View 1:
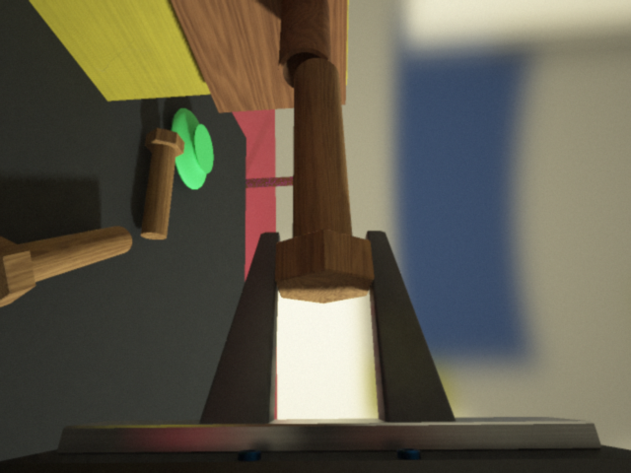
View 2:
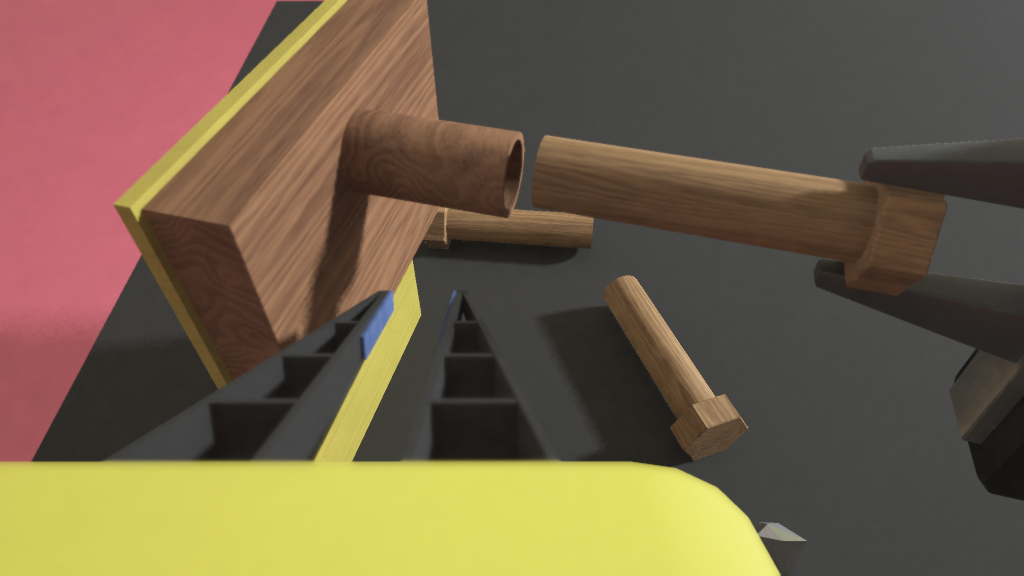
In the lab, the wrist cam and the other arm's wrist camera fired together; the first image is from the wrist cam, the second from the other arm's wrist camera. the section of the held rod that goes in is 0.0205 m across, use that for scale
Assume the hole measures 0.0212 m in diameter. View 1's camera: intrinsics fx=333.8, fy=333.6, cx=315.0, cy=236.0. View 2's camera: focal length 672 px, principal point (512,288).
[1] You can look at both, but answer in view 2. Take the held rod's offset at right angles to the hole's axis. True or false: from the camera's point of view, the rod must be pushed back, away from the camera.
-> True
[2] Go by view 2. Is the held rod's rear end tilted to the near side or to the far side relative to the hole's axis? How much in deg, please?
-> 1° to the near side
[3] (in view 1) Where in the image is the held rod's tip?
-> (316,79)
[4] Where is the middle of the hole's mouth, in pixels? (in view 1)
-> (305,73)
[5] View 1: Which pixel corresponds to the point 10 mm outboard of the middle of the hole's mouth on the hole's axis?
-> (305,87)
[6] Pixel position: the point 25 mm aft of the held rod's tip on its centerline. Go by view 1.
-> (318,119)
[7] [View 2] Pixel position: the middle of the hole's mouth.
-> (513,175)
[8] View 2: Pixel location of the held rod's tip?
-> (540,171)
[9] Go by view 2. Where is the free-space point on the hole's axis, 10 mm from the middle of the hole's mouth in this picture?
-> (546,180)
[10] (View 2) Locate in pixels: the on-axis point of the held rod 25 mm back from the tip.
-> (628,186)
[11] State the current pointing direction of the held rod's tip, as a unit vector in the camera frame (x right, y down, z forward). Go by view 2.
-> [-0.96, -0.19, 0.20]
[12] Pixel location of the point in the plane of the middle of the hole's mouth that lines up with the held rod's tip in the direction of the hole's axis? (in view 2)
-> (510,167)
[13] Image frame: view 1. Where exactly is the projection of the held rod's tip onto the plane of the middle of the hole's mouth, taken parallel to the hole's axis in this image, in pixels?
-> (316,65)
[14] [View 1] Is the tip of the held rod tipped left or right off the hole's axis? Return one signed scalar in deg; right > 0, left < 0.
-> -1
